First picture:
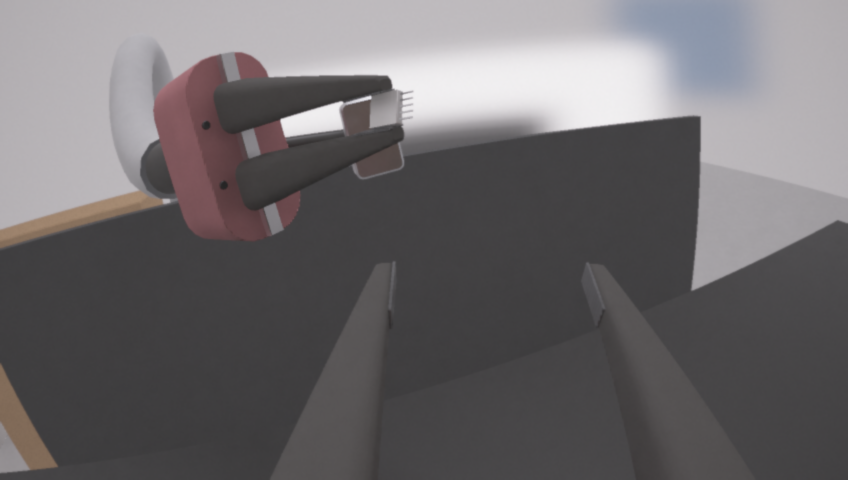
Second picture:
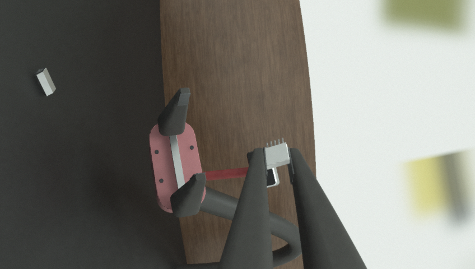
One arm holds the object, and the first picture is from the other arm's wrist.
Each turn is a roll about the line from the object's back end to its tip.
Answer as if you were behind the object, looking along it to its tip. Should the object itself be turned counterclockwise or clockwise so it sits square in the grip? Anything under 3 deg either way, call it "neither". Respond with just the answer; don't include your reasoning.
Clockwise

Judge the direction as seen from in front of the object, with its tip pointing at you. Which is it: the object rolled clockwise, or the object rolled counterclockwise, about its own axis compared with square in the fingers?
Clockwise

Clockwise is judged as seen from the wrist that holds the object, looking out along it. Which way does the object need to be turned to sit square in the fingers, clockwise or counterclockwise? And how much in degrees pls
Clockwise, 23 deg

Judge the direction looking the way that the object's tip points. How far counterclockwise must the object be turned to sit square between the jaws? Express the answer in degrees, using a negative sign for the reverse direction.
-23
